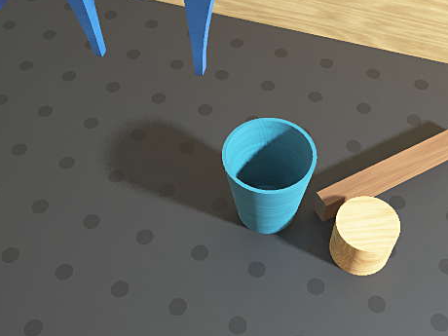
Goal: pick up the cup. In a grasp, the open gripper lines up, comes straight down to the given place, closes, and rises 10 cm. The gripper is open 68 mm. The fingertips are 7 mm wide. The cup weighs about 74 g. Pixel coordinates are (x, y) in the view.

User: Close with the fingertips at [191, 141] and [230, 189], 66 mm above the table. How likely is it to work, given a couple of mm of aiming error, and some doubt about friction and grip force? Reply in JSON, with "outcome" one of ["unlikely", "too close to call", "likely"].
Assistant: {"outcome": "unlikely"}
